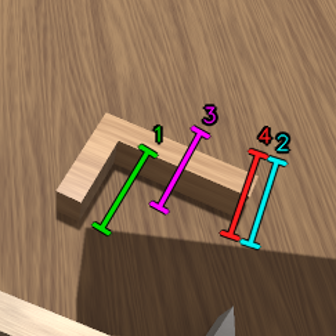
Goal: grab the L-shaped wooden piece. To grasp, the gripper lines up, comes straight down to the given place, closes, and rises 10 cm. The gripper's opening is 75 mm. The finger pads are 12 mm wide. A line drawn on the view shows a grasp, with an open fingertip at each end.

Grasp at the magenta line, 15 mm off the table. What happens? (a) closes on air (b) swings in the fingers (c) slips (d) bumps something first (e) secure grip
e
